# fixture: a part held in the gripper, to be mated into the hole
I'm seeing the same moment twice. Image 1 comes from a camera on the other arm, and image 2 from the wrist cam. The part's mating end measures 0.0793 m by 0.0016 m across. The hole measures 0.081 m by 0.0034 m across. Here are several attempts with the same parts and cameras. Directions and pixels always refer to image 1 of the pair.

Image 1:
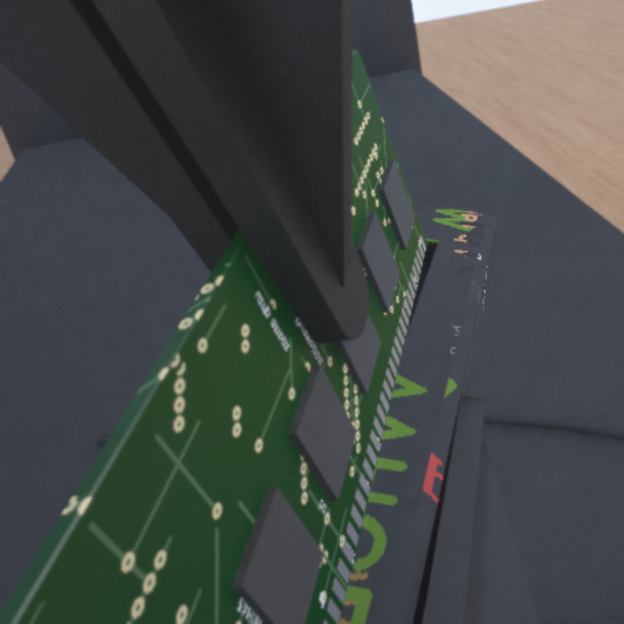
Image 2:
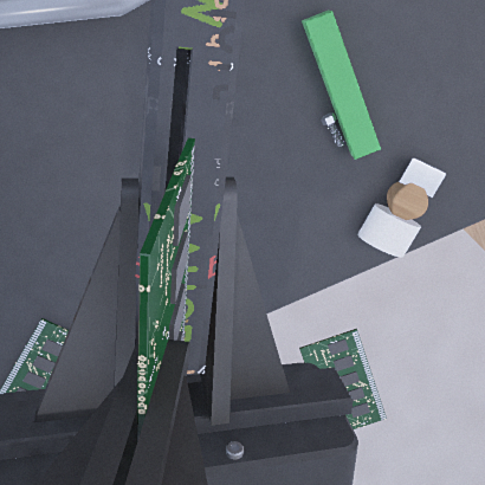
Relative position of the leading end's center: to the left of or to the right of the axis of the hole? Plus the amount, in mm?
0 mm
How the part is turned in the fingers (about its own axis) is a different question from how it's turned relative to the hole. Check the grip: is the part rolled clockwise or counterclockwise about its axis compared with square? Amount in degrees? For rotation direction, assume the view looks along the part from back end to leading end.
0 degrees
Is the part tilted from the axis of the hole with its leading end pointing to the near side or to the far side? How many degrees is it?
4 degrees to the far side
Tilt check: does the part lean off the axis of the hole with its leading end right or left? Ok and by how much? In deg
18 degrees right
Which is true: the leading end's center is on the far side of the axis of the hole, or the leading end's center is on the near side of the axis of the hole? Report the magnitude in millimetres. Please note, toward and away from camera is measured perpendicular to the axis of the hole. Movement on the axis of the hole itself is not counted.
17 mm to the near side

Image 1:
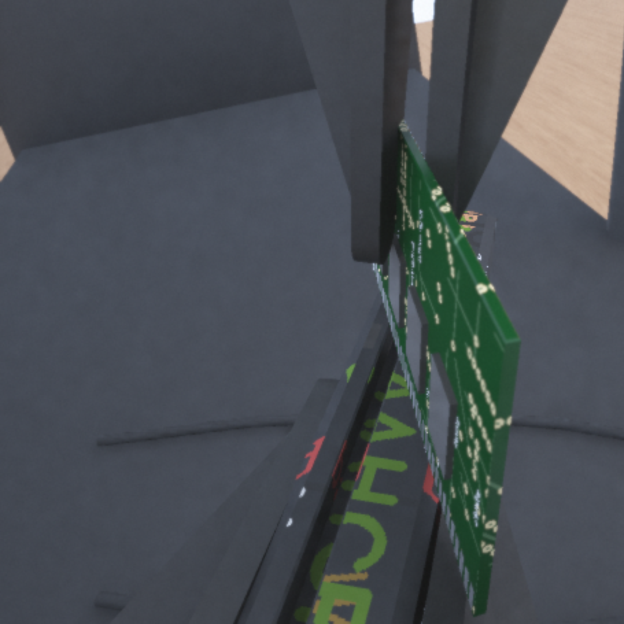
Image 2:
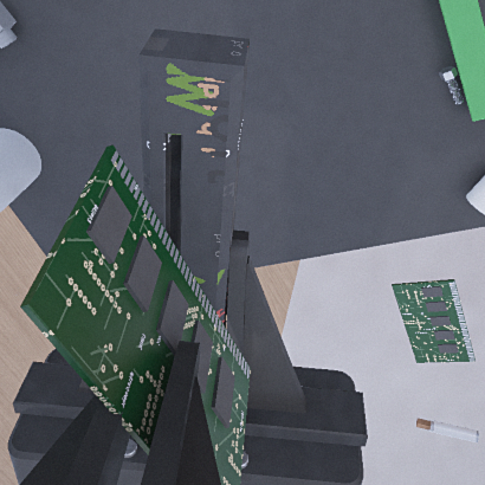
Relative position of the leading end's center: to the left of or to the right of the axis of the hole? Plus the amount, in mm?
4 mm right
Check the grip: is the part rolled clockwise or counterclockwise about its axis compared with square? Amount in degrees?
26 degrees counterclockwise
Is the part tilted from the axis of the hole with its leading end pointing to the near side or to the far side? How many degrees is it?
0 degrees
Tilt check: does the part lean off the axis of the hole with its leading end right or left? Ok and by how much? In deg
0 degrees
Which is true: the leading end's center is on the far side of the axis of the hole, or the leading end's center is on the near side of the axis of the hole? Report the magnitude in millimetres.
0 mm
